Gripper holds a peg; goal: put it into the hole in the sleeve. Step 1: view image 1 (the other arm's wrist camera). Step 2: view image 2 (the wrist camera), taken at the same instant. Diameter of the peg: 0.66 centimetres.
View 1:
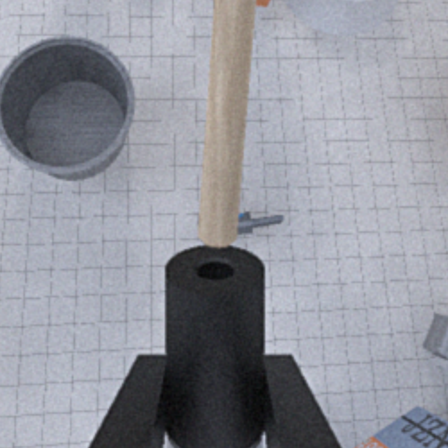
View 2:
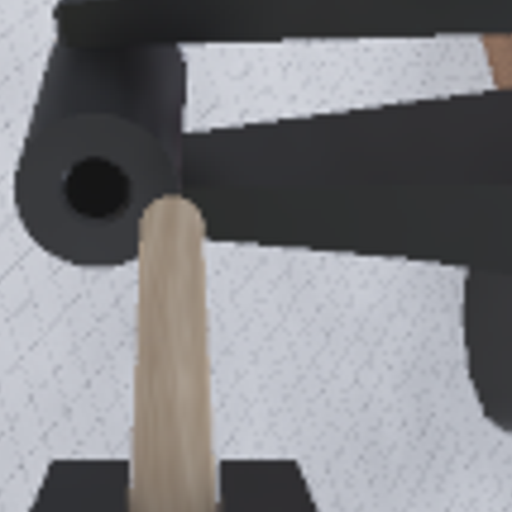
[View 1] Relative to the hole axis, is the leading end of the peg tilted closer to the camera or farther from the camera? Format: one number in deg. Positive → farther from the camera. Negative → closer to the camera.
3
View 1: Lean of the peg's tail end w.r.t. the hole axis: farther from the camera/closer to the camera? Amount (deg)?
Closer, 3 deg
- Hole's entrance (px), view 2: [95, 191]
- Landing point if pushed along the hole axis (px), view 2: [175, 178]
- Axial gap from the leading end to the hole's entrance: 10 mm
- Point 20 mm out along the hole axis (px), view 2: [77, 288]
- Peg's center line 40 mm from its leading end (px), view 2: [172, 434]
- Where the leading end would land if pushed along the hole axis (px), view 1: [217, 295]
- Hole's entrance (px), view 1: [215, 268]
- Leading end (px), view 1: [217, 239]
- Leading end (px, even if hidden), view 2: [171, 223]
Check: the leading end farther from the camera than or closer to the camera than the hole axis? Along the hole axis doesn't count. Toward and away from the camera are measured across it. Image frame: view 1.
Closer
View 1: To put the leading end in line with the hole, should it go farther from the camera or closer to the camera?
Farther
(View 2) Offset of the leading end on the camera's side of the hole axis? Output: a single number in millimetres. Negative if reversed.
3
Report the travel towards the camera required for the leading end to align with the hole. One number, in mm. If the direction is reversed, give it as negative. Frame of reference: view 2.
-3
